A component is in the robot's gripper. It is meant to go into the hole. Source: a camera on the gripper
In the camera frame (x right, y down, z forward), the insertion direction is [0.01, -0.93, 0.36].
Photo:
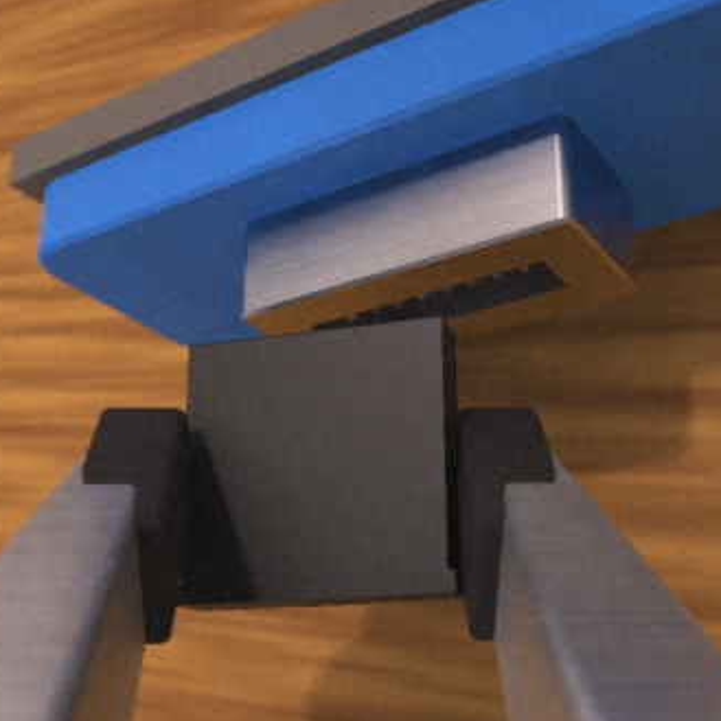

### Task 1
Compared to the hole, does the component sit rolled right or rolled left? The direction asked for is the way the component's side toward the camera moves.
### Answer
right
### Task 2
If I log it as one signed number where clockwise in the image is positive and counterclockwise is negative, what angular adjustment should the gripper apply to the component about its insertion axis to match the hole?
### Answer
-14°
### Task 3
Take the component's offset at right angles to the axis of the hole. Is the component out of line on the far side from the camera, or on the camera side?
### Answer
On the camera side, 2.0 mm.
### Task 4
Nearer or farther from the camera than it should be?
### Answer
nearer
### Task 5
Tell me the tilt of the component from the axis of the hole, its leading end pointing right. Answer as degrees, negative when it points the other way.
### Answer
-1
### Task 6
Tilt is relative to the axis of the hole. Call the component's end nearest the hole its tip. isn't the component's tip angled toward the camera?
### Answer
yes
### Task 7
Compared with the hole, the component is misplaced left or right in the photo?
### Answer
Left
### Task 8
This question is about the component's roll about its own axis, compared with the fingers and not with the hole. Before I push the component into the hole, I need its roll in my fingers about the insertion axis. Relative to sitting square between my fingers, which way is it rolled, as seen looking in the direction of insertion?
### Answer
Counterclockwise
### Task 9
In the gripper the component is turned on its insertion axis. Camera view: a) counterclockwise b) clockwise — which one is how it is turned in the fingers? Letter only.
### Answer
a
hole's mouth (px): x=434, y=307
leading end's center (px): x=320, y=338
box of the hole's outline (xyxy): [309, 260, 568, 347]
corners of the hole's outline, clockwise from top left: x=309, y=326, x=541, y=260, x=568, y=286, x=342, y=347
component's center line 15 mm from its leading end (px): x=320, y=482
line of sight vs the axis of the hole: 63°
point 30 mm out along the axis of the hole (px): x=436, y=588
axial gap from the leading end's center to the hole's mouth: 4.7 mm
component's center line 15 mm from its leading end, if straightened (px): x=315, y=478
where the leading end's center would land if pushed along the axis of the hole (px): x=321, y=296
